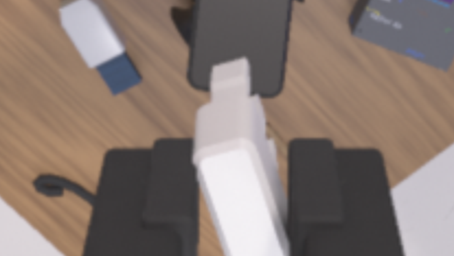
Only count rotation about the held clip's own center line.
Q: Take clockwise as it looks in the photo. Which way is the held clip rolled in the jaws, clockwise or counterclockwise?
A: Counterclockwise
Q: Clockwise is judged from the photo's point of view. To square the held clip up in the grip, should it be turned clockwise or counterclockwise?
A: Clockwise
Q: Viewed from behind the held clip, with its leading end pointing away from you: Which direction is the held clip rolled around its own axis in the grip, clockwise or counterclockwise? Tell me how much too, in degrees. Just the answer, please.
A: Counterclockwise, 17°
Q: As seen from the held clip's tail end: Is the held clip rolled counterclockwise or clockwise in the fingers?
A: Counterclockwise
